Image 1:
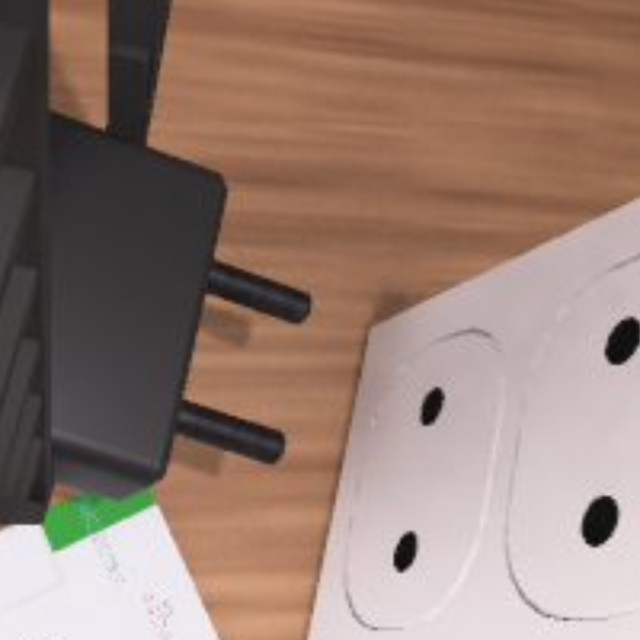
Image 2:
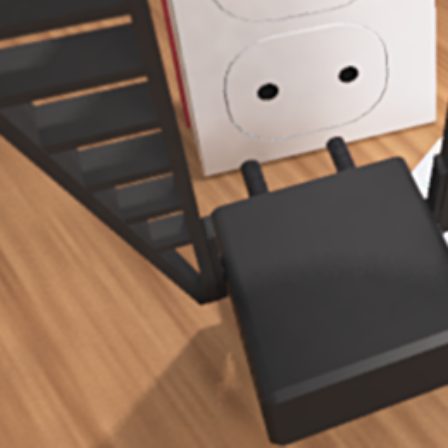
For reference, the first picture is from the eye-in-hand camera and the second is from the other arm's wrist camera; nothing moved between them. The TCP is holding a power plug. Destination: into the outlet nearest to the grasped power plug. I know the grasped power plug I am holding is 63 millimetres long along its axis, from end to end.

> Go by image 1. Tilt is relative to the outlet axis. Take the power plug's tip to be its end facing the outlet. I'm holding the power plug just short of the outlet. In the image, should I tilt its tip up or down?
Down
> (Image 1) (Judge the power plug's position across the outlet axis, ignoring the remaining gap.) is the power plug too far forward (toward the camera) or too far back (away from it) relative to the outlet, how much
too far back, 7 mm
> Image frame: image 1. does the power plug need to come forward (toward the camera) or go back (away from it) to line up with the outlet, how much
forward, 7 mm
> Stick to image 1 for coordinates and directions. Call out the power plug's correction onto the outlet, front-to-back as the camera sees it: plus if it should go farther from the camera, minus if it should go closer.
-7 mm
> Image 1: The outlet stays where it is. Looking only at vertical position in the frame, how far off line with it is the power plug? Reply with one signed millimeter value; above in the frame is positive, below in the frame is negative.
+6 mm
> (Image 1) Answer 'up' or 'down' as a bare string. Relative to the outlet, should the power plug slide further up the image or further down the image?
down
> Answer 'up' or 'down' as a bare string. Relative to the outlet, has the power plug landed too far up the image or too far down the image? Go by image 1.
up
